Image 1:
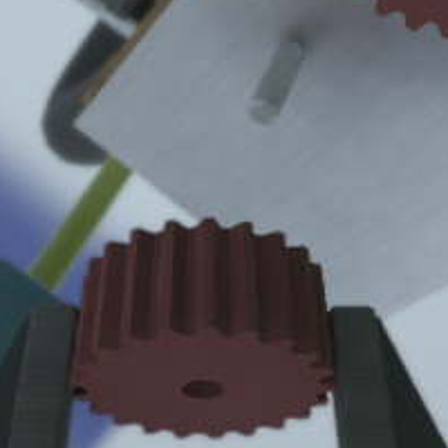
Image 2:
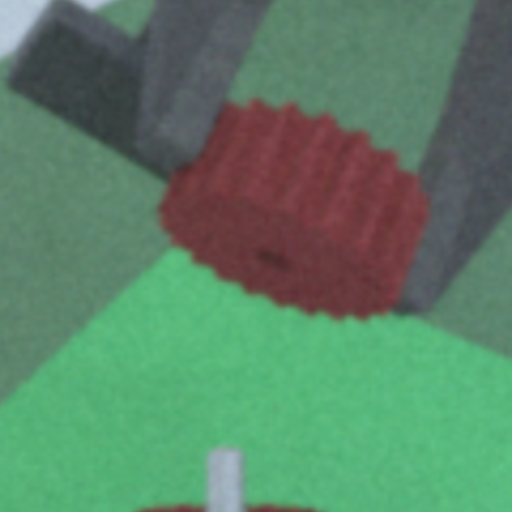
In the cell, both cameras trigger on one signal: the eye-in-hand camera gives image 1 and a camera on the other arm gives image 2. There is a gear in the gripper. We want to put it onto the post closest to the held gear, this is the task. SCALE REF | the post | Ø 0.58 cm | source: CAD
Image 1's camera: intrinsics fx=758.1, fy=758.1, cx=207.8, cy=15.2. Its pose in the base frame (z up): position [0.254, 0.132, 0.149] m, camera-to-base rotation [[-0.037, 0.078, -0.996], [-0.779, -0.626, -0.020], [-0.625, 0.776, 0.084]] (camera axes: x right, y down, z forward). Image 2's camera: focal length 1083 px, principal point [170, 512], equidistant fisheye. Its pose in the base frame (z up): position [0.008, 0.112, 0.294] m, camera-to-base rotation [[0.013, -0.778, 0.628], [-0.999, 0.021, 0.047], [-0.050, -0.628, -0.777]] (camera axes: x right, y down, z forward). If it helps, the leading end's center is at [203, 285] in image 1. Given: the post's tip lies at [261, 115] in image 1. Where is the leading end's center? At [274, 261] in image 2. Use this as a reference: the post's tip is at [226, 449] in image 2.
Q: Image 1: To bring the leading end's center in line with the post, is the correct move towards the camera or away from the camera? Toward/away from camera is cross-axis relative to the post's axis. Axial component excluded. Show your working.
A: Image 1: leading end at [203, 285], post at [261, 115]
Image 2: leading end at [274, 261], post at [226, 449]
Let g be the gap along the axis, d the offset away from image 1's camera, and s the offset to the right in image 1
s ≈ 3.2 mm
In image 1 it looks 28.4 mm out along the axis: 0.67 g + 0.74 d - 0.01 s = 28.4
In image 2 it looks 28.2 mm out along the axis: 0.99 g + 0.16 d - 0.05 s = 28.2
Solving: g = 26.3 mm, d = 14.6 mm
Final answer: Towards

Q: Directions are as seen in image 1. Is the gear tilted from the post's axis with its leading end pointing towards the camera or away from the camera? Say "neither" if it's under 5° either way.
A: neither

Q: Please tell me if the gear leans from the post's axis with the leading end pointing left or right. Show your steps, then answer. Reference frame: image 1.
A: Leading end at [203, 285]
10 mm back along its center line: [203, 347]
If it were straight, that would be at [180, 337]
The difference has a component of 24.9 px right
At about 6.76 px/mm, that's 24.9 / 6.76 = 3.7 mm
Its rear end leans asin(3.7 / 10) = 22° that way, so its leading end points left
Final answer: Left
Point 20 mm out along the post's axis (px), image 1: [224, 193]
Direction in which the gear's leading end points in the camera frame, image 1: [0.00, -0.66, 0.75]
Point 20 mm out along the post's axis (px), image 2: [226, 325]
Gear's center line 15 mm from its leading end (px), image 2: [309, 178]
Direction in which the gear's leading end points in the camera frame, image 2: [-0.38, 0.91, -0.13]
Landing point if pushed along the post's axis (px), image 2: [275, 434]
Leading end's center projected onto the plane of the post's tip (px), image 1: [252, 175]
